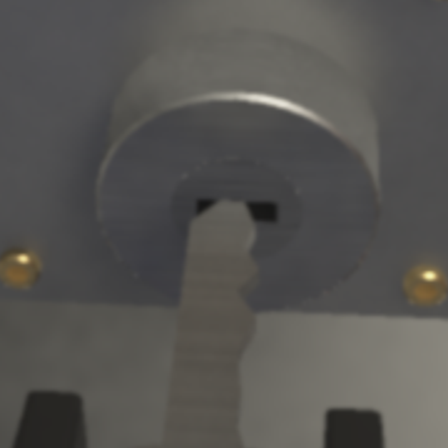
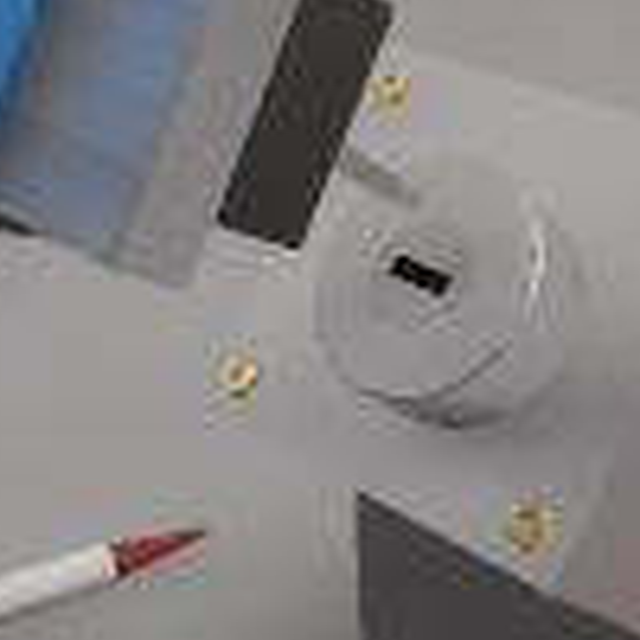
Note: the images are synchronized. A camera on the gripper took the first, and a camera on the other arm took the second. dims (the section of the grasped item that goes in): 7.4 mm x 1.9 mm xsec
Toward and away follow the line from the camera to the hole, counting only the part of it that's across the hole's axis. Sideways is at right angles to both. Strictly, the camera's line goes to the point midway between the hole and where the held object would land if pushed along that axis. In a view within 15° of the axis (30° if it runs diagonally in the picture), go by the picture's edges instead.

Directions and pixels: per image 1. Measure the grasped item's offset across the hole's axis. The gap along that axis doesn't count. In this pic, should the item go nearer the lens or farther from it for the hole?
Farther
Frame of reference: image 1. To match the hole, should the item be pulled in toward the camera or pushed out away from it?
Pushed out
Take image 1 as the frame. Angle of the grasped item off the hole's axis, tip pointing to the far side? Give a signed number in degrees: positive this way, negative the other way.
-2
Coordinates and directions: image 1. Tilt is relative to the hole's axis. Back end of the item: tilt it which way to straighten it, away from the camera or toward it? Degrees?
Toward the camera, 2°
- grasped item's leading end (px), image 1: (232, 208)
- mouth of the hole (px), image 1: (236, 210)
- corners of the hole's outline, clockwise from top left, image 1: (196, 198), (277, 202), (277, 222), (196, 218)
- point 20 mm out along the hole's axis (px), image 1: (222, 361)
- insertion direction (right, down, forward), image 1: [0.06, -0.46, 0.88]
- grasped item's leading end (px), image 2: (416, 205)
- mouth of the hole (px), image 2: (420, 275)
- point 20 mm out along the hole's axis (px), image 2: (323, 207)
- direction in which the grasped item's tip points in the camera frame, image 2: [0.60, 0.25, 0.76]
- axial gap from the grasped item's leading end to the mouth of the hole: 7 mm
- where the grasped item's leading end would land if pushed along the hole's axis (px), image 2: (445, 227)
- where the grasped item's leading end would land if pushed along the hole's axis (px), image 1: (236, 163)
